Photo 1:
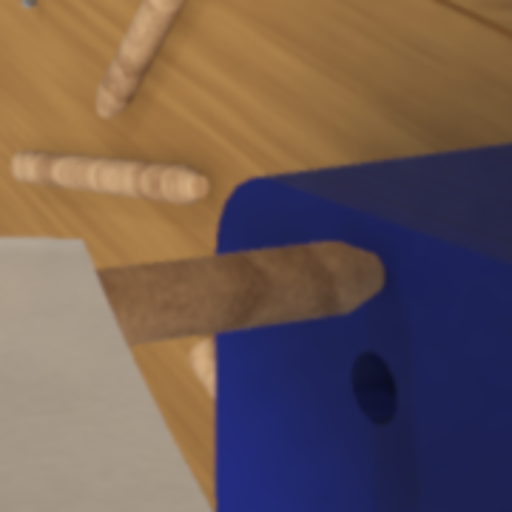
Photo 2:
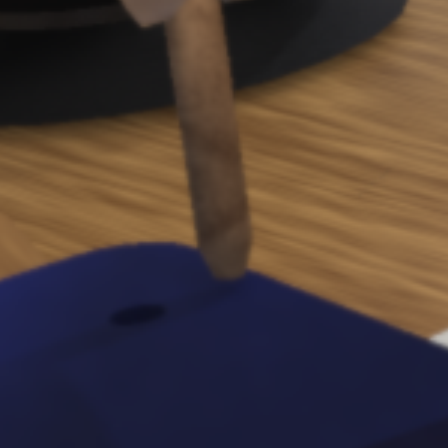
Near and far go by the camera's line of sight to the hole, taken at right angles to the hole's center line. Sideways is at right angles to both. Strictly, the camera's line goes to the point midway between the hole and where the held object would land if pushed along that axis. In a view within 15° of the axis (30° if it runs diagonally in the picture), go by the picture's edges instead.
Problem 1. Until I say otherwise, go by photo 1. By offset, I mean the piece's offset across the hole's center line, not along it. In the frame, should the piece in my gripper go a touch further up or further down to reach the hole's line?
down
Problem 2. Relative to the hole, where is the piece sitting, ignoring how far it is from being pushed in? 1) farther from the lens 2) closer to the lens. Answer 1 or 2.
2
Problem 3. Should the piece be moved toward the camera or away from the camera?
away from the camera
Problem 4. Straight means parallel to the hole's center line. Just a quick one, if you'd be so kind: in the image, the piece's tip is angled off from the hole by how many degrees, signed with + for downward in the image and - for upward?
+2°
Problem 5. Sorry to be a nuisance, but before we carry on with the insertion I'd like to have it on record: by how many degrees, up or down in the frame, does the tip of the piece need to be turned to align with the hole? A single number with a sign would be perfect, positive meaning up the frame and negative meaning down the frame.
+2°
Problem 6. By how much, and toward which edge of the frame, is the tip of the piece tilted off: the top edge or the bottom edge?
2° toward the bottom edge
